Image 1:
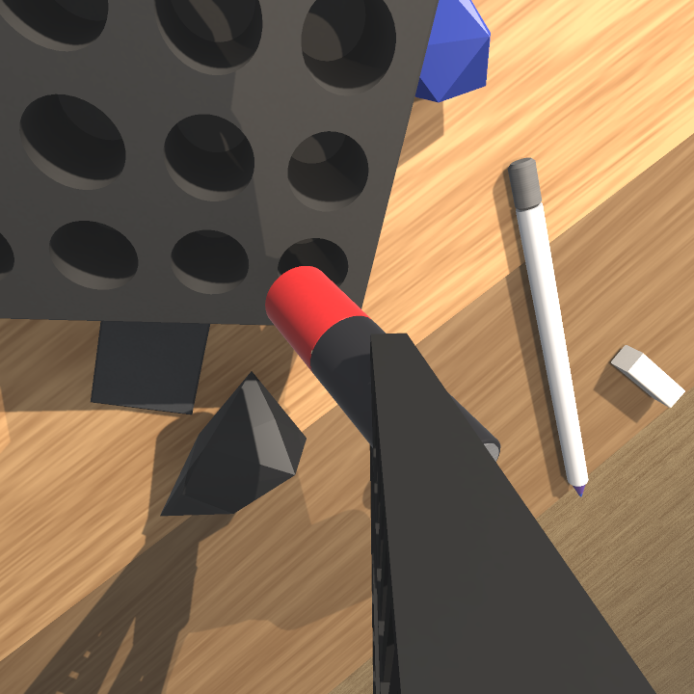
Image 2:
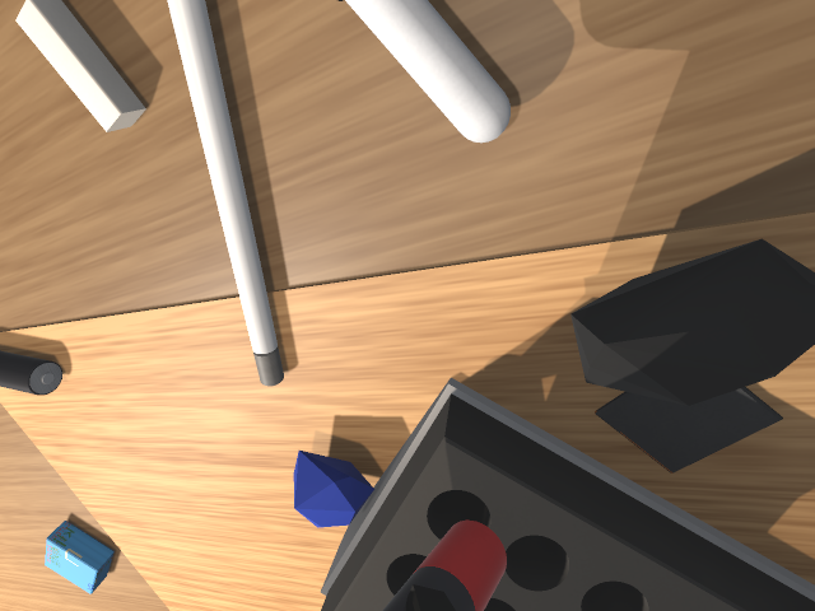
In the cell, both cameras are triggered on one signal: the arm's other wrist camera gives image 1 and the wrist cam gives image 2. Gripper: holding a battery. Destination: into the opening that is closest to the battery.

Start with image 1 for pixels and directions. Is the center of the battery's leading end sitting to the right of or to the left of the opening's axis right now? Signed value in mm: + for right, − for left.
-4
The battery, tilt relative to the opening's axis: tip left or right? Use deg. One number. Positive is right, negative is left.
-21
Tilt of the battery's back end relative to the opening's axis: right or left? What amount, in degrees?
21° right
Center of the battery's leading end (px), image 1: [297, 296]
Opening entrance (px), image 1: [313, 269]
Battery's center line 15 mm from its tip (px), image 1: [334, 337]
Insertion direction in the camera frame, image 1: [-0.19, -0.67, 0.72]
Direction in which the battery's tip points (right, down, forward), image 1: [-0.54, -0.57, 0.62]
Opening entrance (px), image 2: [458, 518]
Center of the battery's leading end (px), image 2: [476, 551]
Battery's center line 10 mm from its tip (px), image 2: [458, 576]
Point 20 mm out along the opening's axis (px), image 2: [454, 581]
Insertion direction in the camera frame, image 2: [0.15, -0.20, 0.97]
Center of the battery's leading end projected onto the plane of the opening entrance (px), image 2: [476, 524]
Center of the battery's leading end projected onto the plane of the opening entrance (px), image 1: [292, 272]
